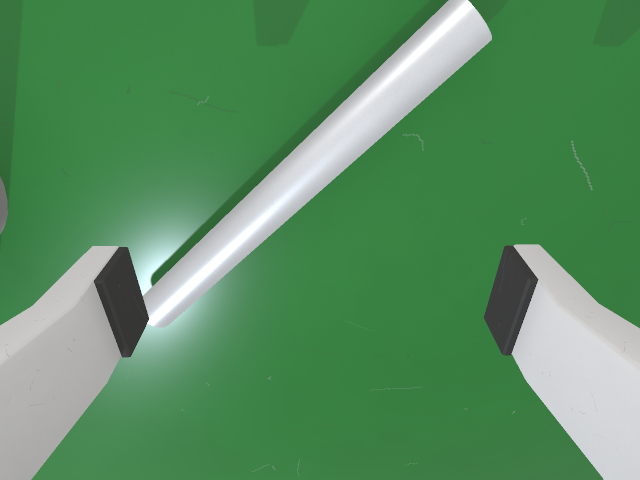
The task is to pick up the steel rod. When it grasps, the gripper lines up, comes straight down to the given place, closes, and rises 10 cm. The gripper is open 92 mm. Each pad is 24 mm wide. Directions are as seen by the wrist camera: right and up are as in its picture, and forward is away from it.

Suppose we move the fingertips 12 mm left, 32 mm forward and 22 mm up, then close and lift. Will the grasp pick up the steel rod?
No.

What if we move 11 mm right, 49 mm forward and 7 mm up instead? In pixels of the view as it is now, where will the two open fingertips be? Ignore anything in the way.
[226, 251] and [467, 250]
